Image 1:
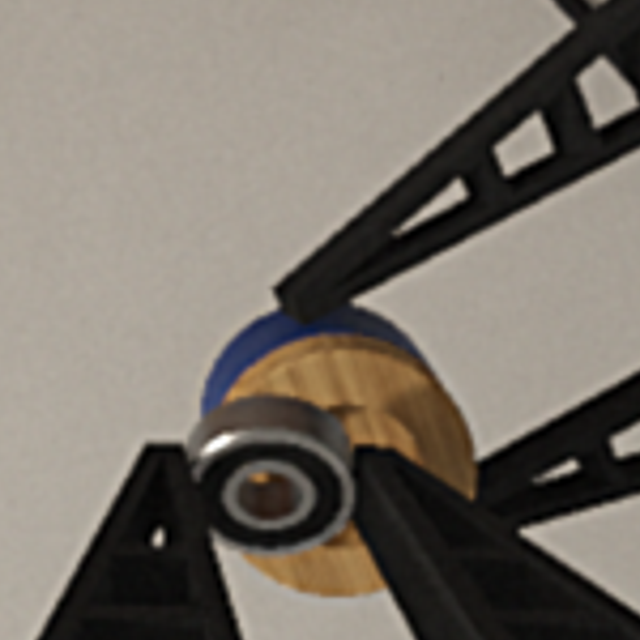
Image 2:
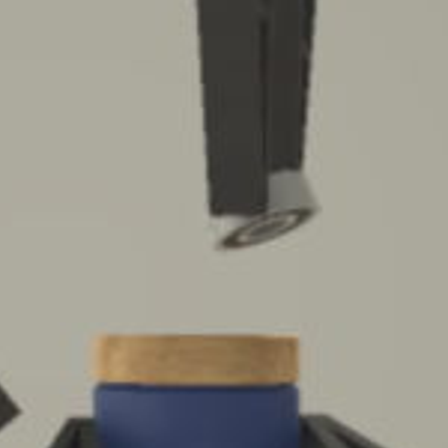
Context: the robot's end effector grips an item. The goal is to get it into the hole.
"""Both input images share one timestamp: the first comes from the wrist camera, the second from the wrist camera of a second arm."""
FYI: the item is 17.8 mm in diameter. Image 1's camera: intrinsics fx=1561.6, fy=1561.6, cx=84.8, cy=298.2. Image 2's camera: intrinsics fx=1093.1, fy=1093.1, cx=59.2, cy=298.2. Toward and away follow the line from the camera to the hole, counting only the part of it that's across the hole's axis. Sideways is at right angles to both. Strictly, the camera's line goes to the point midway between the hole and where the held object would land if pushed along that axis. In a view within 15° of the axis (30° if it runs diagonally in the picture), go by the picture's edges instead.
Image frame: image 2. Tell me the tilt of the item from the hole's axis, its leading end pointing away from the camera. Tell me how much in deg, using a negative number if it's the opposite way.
-9
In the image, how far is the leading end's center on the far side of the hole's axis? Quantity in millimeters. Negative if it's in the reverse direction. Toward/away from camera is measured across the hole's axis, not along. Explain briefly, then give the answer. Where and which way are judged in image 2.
Image 2: leading end at (267, 228), hole at (195, 335)
Image 1: leading end at (268, 459), hole at (344, 477)
Let g be the gap along the axis, d the offset away from image 2's camera, and s the offset to the right in image 2
s ≈ 11.1 mm
In image 2 it looks 17.0 mm out along the axis: 1.0 g - 0.01 d = 17.0
In image 1 it looks -6.7 mm across the axis (right is positive): -0.99 d + 0.16 s = -6.7
Solving: g = 17.1 mm, d = 8.6 mm
Answer: +8.6
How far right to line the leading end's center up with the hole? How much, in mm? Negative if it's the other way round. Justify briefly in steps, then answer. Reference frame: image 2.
Leading end at (267, 228), hole at (195, 335)
Gap along the axis ≈ 17.0 mm
Pushed straight in, it lands at (267, 335)
Its miss has a component of 72.7 px right
Scale that way ≈ 6.53 px/mm
Offset = 72.7 / 6.53 = 11.1 mm
Answer: -11.1
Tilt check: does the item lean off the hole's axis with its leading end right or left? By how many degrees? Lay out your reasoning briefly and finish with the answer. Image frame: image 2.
Leading end at (267, 228)
10 mm back along its center line: (245, 172)
If it were straight, that would be at (266, 165)
The difference has a component of 21.0 px left
At about 6.35 px/mm, that's 21.0 / 6.35 = 3.3 mm
Its back end leans asin(3.3 / 10) = 19° that way, so its leading end points right
Answer: Right, 19°
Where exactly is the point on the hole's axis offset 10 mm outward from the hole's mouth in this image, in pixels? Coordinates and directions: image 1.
(358, 510)
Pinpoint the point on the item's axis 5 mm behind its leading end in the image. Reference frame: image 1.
(269, 491)
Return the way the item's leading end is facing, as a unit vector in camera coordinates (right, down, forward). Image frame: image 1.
[0.08, -0.58, 0.81]
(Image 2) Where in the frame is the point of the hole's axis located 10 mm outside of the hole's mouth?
(194, 269)
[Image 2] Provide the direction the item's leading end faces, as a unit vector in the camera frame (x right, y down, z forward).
[0.30, 0.92, -0.24]
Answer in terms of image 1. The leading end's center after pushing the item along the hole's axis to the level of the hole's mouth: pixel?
(252, 406)
